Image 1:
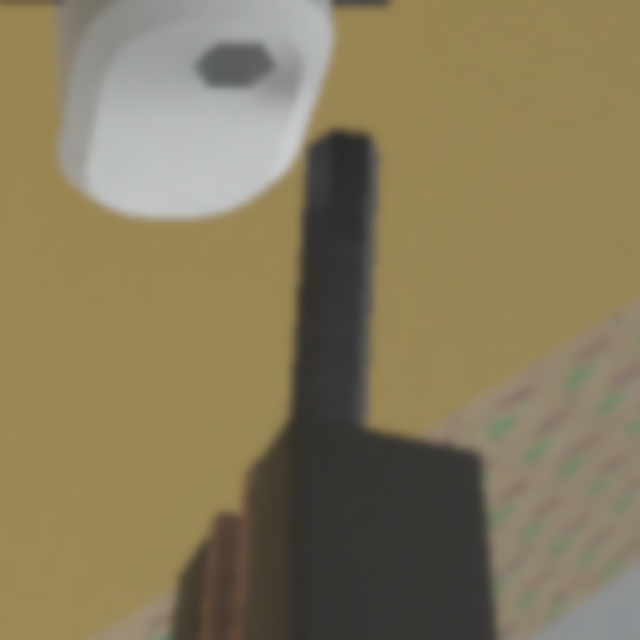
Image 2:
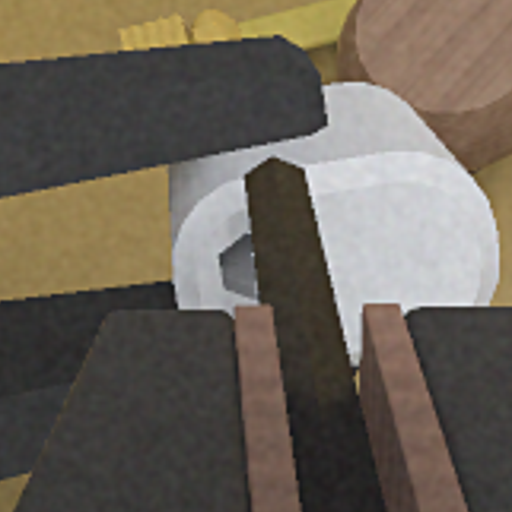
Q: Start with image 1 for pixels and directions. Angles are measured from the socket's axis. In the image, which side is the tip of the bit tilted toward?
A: Right
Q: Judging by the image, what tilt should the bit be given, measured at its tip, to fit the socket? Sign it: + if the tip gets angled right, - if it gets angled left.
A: -6°
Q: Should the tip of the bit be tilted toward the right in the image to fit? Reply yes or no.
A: no
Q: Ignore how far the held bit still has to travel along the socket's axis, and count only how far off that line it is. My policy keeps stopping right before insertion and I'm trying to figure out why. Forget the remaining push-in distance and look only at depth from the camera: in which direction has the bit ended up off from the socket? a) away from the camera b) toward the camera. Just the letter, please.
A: a
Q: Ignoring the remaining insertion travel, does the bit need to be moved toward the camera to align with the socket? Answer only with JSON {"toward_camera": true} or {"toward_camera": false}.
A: {"toward_camera": true}
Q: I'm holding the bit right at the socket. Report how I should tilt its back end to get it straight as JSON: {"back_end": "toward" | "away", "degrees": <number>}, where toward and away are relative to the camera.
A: {"back_end": "away", "degrees": 4}
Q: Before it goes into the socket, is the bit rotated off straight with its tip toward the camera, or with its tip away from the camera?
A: It's rotated with its tip away from the camera.
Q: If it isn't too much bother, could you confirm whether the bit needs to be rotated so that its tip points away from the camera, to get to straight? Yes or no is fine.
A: No
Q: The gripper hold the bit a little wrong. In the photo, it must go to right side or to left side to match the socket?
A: Left side
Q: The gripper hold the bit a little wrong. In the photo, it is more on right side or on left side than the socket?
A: Right side
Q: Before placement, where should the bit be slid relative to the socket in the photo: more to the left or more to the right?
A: It should be slid more to the left.
